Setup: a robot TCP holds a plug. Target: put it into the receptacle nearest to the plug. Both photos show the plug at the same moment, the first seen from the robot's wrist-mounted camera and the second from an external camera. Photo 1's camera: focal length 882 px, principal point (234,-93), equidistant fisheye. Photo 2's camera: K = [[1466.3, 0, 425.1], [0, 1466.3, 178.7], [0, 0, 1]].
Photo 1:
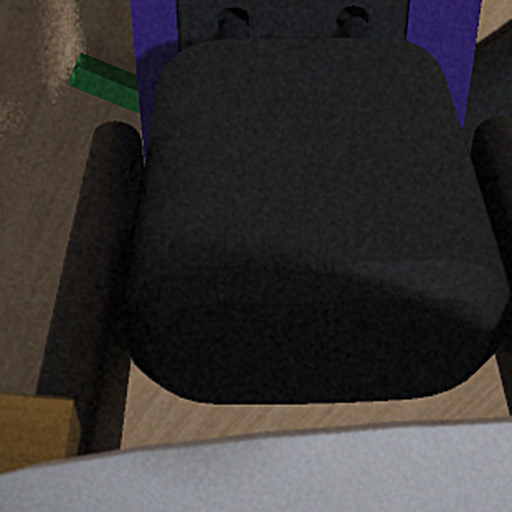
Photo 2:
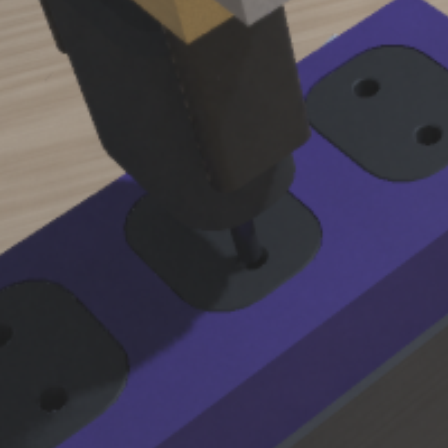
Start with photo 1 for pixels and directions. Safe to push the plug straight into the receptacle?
Yes. It's lined up and straight, so slide it straight in.
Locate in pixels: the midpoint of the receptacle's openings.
(293,22)
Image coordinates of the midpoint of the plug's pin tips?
(295,27)
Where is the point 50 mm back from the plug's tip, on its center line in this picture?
(313,262)
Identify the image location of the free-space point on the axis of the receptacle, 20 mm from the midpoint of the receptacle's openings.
(299,96)
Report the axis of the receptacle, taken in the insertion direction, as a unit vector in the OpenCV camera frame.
[0.01, -0.41, 0.91]
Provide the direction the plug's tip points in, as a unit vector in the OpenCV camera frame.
[0.01, -0.41, 0.91]
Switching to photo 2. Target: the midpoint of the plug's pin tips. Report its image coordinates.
(220,227)
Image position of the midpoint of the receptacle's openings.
(222,229)
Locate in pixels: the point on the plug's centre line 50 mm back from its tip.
(158,28)
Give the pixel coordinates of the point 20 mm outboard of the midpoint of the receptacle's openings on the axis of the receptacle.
(200,157)
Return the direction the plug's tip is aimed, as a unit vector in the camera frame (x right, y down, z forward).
[0.10, 0.67, 0.74]
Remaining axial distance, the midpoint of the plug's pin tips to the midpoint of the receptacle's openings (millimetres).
1.1 mm
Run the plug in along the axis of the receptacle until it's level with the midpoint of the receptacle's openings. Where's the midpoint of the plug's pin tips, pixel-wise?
(221,231)
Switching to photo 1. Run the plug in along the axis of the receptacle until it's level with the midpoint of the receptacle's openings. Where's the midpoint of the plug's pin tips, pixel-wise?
(294,24)
